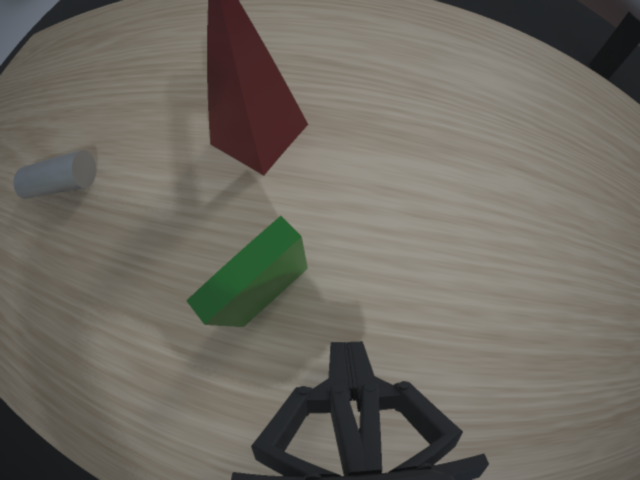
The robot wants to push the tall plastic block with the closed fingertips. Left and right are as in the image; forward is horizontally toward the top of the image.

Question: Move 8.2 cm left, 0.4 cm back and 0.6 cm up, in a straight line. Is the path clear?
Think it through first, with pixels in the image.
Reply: Path of the gripper's tip: (346, 348) to (197, 350)
Height above the table: 0.9 cm to 1.5 cm
Nothing is in the way.
Answer: Yes.
